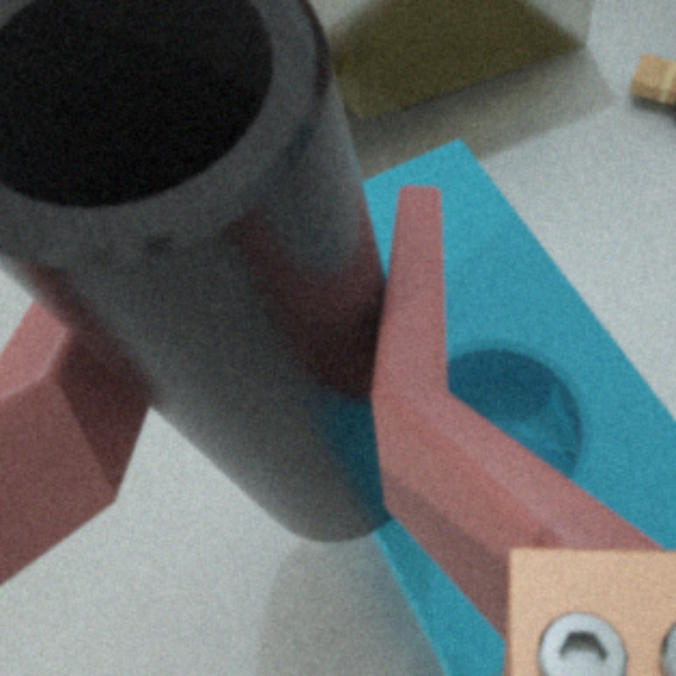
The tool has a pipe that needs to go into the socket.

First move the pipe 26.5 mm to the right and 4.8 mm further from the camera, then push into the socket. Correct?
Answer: Not yet. Tilt the pipe's tail end 2° to the right and 5° further from the camera, pivoting on its tip. Then make that move, and slide it straight in.
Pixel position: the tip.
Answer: [338, 451]
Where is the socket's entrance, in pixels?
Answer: [493, 425]
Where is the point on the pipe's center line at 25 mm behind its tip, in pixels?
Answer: [309, 401]
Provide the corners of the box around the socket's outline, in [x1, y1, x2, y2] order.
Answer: [404, 346, 583, 514]
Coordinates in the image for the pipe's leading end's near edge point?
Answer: [346, 541]
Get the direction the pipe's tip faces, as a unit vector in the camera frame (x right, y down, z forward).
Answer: [0.02, 0.48, 0.88]
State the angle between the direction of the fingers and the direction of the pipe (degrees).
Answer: 71
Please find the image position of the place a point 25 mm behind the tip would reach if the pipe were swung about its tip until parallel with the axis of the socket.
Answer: [315, 384]
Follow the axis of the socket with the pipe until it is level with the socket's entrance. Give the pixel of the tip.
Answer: [346, 474]
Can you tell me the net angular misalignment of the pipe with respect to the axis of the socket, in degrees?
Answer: 6
